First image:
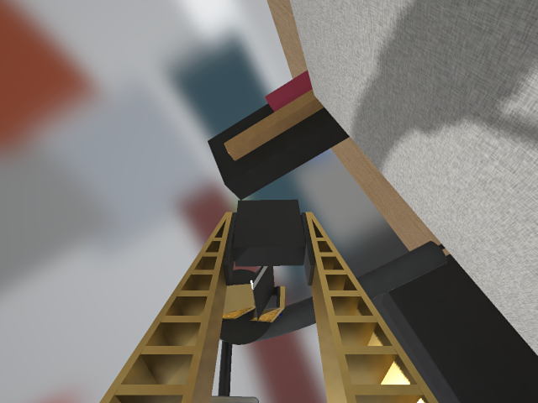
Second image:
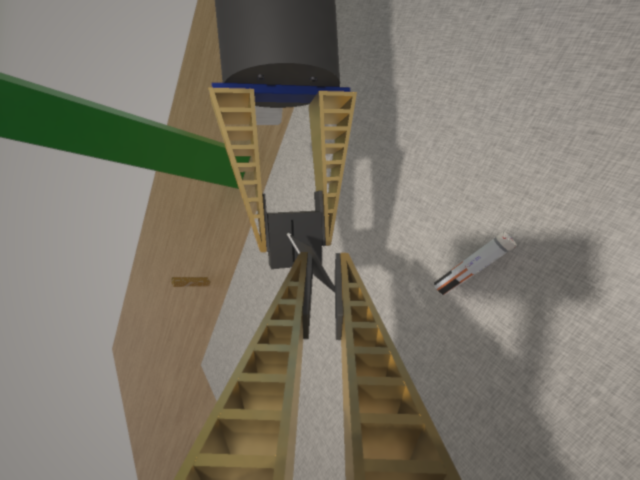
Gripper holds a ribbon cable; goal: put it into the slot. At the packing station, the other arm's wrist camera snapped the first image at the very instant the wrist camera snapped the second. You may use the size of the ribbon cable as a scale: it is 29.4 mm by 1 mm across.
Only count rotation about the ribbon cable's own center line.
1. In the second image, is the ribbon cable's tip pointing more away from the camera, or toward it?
Away

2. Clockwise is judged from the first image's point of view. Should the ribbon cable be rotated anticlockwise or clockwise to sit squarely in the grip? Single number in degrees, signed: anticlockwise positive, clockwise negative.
31.2

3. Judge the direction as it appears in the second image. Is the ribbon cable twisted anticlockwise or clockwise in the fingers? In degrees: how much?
Anticlockwise, 31.2°

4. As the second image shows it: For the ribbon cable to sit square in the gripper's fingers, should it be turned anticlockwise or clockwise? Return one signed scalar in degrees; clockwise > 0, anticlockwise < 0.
31.2

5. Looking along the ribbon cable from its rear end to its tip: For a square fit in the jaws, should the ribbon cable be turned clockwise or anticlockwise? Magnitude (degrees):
Clockwise, 31.2°

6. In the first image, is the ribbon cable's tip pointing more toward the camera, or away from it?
Toward
